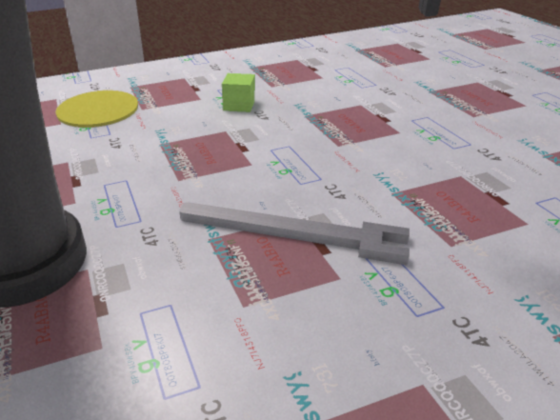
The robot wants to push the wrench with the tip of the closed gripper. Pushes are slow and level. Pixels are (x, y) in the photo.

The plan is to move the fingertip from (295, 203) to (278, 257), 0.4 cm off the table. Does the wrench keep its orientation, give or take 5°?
No
